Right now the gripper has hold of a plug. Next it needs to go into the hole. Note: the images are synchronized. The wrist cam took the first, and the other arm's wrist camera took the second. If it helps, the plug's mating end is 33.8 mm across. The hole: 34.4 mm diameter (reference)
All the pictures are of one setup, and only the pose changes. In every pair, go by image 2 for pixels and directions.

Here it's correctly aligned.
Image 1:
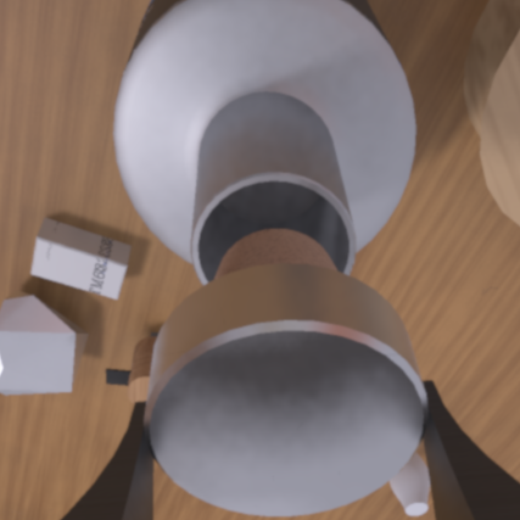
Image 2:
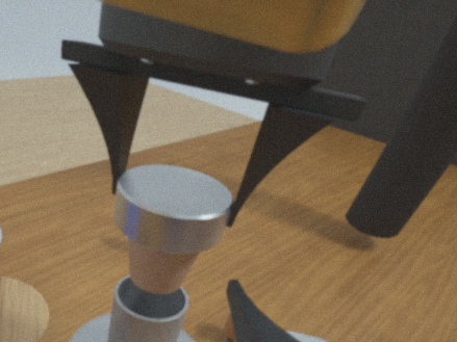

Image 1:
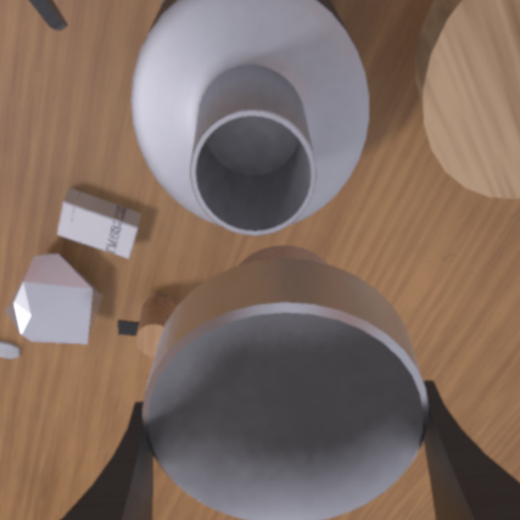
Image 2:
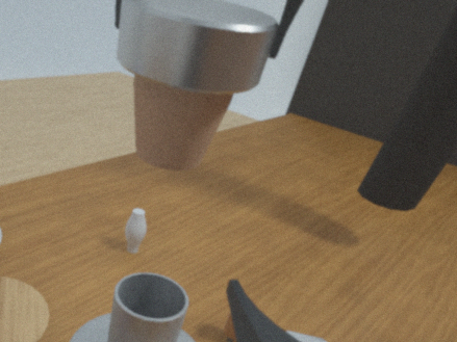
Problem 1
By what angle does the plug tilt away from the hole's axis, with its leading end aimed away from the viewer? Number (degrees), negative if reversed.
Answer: 4.1
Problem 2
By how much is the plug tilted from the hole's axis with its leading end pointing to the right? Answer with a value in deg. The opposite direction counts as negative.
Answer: -1.2
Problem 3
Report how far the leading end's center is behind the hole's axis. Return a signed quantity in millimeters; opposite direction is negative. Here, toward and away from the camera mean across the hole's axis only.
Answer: 1.0

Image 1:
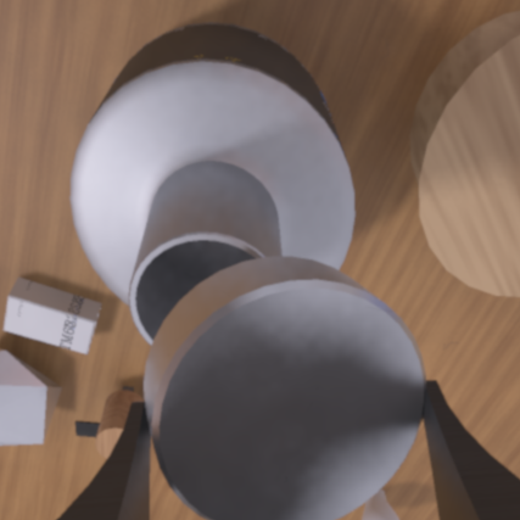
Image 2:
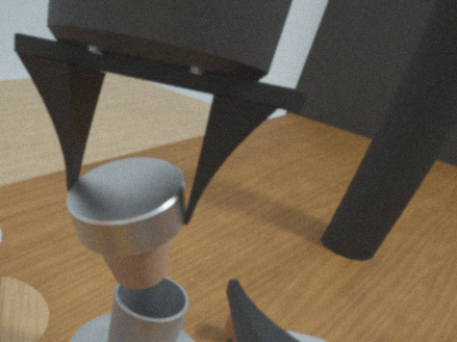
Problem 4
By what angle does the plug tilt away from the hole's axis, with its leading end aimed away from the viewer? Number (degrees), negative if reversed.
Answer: 8.8
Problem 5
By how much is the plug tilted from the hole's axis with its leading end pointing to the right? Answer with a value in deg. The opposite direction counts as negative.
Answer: 16.0
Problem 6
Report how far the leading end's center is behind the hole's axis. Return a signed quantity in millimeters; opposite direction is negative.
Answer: 0.4

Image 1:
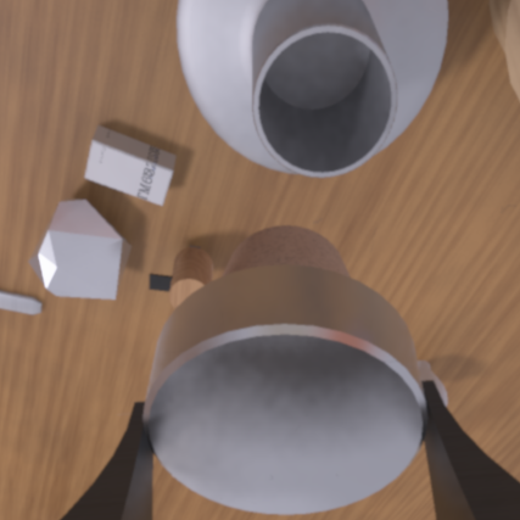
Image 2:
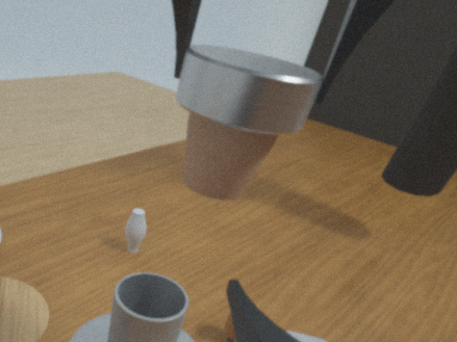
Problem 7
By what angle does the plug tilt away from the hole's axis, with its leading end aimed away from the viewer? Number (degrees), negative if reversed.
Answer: -0.6
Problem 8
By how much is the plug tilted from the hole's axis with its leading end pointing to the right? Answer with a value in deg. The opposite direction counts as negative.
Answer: -2.3
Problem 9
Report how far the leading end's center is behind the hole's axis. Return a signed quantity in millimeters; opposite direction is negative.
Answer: 11.6

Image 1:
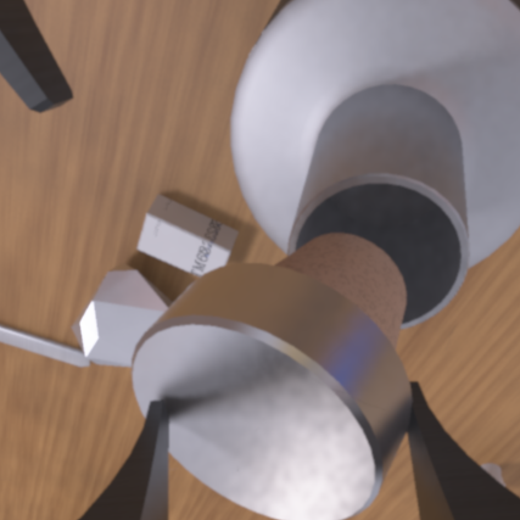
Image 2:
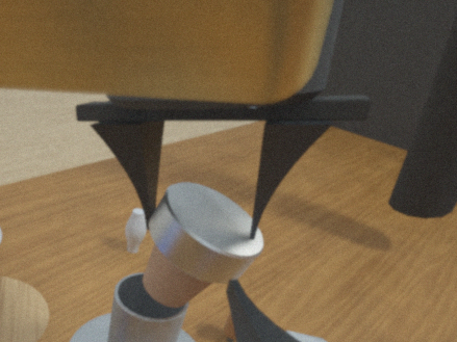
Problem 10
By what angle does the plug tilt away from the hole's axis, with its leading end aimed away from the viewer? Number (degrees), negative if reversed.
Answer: 2.3
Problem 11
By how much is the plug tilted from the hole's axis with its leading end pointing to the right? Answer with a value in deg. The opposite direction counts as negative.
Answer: -16.7
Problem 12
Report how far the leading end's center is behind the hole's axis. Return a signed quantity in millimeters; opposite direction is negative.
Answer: 3.3
